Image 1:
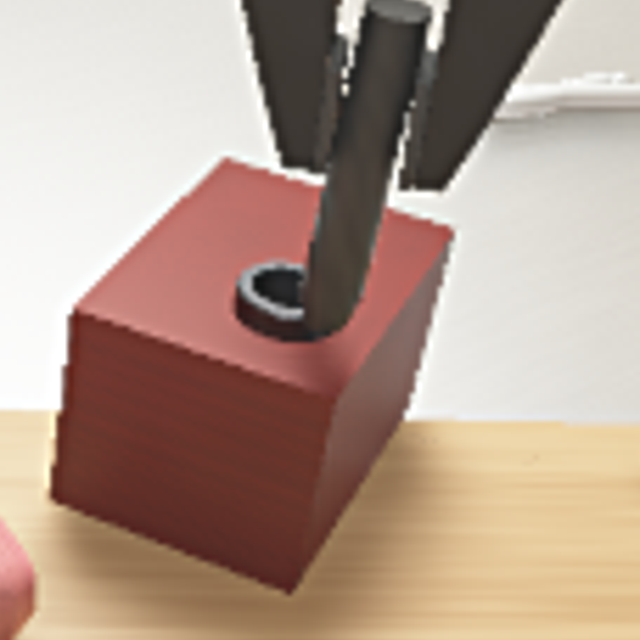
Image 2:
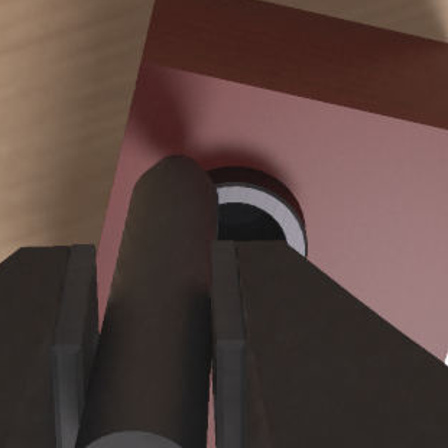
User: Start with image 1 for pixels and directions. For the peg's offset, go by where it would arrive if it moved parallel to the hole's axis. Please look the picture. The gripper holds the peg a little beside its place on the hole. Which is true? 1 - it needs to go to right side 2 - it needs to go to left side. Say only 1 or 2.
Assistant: 2
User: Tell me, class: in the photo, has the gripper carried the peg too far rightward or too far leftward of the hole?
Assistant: It has carried it too far rightward.
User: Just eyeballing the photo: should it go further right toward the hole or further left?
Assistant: It should go further left.
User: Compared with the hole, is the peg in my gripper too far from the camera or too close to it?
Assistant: It's too close to the camera.
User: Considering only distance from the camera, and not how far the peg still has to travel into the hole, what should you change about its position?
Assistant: Move it farther from the camera
